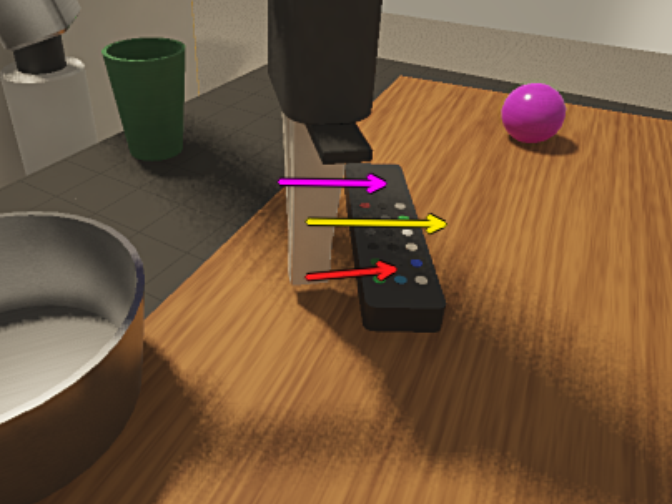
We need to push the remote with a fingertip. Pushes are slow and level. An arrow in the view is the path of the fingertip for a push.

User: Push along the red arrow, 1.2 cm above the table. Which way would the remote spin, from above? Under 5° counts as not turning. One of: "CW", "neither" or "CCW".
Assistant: CCW
